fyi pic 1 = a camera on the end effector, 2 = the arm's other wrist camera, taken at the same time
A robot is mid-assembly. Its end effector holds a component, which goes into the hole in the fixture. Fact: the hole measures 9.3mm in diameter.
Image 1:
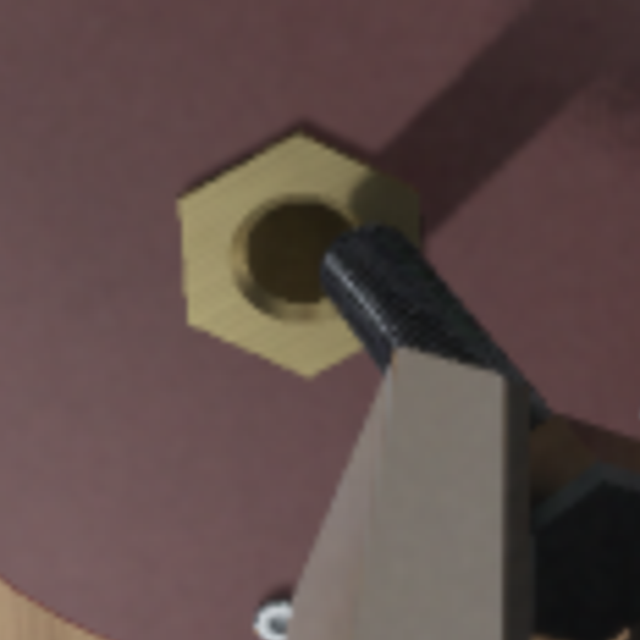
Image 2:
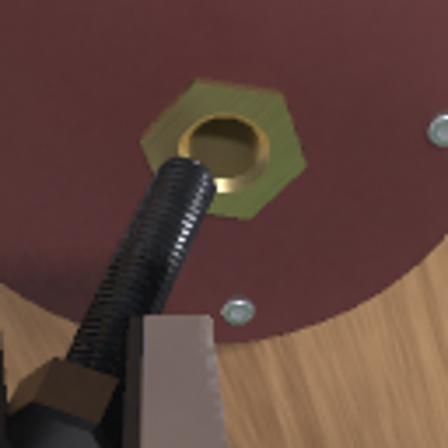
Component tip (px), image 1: [366, 266]
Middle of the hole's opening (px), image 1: [303, 259]
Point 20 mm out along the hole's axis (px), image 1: [293, 378]
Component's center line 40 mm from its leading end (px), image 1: [566, 522]
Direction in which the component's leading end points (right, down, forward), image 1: [-0.46, -0.38, 0.80]
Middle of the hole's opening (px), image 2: [223, 153]
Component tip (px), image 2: [187, 179]
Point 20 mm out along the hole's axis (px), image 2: [228, 251]
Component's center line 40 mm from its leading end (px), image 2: [75, 414]
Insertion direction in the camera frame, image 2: [0.00, -0.72, 0.70]
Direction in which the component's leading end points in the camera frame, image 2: [0.31, -0.75, 0.59]
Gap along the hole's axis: 3 mm
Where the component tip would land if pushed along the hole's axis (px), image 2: [187, 168]
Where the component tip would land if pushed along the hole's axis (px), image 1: [367, 252]
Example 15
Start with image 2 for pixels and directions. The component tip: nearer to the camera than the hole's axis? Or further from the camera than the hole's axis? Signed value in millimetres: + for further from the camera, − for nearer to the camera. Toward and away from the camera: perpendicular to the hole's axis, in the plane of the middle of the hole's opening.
+2
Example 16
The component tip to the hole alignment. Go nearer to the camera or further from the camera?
Nearer
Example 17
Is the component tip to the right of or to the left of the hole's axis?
Left
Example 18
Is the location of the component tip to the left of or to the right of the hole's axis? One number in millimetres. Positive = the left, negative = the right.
+5
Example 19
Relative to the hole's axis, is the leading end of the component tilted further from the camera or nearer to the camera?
Nearer
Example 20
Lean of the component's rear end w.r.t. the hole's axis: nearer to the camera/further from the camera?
Further
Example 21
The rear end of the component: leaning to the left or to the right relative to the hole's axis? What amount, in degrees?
Left, 18 deg
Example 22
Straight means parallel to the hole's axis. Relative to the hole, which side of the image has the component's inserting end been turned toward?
Right
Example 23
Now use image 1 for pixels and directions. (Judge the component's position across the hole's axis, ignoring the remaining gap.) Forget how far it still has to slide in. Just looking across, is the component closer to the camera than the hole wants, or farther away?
closer
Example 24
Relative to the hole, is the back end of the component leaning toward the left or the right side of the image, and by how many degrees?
Toward the right side, 19 degrees
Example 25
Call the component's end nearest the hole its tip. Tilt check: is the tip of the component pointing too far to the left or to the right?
left
